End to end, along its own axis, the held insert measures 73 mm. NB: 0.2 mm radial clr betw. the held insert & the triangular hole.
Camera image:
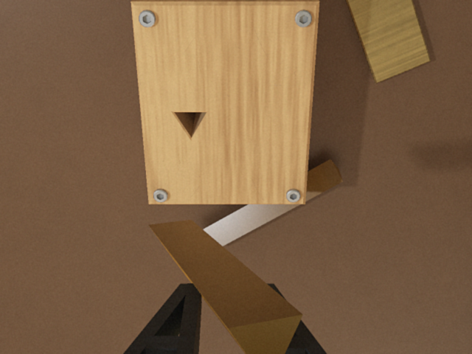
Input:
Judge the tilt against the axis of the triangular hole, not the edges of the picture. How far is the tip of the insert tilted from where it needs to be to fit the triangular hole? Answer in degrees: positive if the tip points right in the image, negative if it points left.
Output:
-13°
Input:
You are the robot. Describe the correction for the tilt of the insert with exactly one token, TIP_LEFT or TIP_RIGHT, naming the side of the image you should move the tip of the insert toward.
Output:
TIP_RIGHT
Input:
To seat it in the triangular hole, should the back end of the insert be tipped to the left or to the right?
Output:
left
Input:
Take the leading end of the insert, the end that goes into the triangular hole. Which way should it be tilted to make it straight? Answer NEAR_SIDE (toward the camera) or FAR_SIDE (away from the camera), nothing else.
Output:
NEAR_SIDE
